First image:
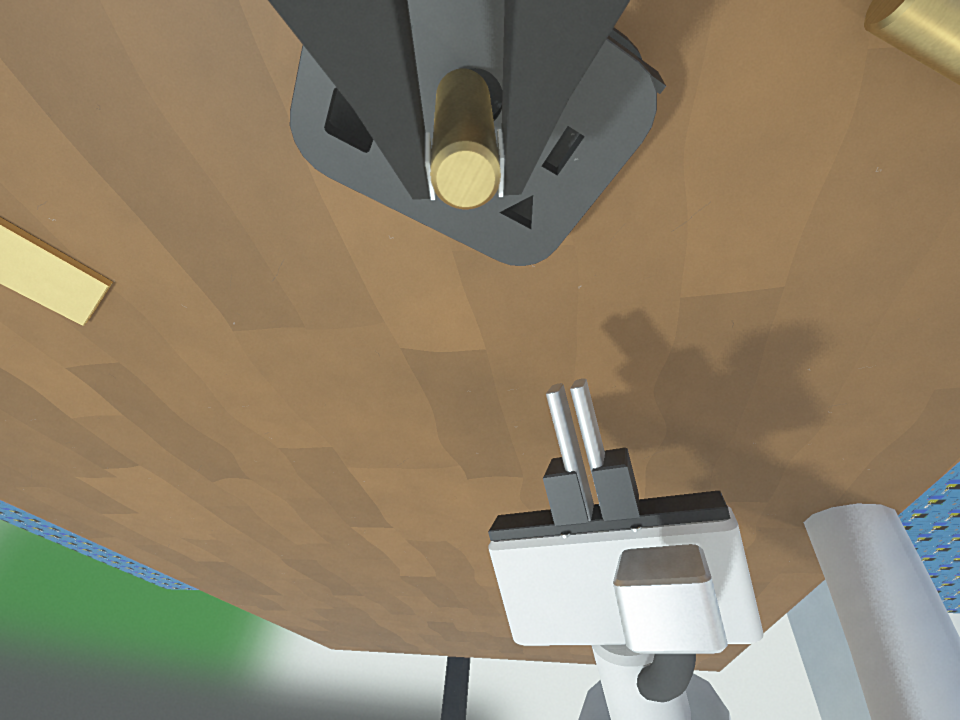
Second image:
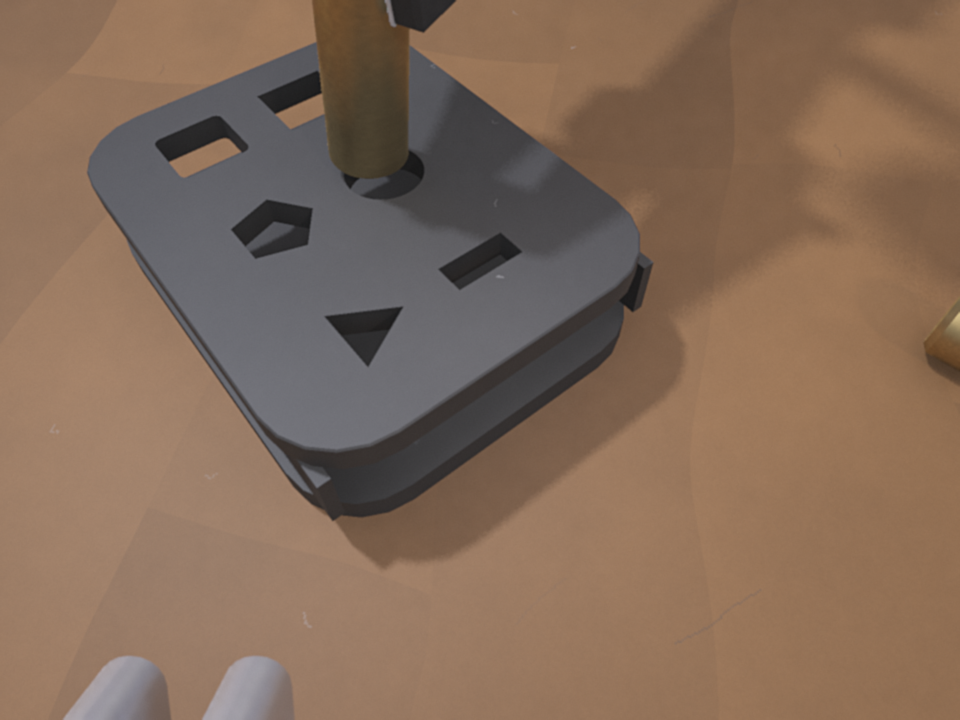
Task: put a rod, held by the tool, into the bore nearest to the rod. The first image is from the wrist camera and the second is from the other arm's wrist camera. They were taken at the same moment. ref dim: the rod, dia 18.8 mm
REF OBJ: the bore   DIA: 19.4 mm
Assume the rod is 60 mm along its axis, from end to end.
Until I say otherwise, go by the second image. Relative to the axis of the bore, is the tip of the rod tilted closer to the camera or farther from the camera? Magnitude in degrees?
Farther, 4°

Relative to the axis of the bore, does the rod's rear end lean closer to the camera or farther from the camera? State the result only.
Closer

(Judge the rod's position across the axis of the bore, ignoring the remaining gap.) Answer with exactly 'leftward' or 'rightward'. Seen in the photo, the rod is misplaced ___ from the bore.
leftward

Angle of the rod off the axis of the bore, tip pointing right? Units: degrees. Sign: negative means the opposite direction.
-5

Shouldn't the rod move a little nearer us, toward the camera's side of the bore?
Yes

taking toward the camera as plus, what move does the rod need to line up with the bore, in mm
+4 mm
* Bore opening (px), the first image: (476, 99)
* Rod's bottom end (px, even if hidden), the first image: (462, 97)
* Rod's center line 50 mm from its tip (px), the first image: (465, 163)
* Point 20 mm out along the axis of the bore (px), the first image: (471, 121)
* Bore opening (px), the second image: (384, 171)
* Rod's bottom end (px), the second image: (369, 156)
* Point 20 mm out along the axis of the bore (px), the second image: (372, 98)
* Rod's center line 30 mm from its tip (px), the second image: (363, 42)
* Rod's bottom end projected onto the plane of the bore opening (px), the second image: (370, 163)
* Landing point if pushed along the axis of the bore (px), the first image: (463, 95)

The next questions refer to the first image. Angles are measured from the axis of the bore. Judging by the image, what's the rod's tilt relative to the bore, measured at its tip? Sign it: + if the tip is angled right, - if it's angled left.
-6°

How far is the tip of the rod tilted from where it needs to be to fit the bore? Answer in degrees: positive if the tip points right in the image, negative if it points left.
-6°
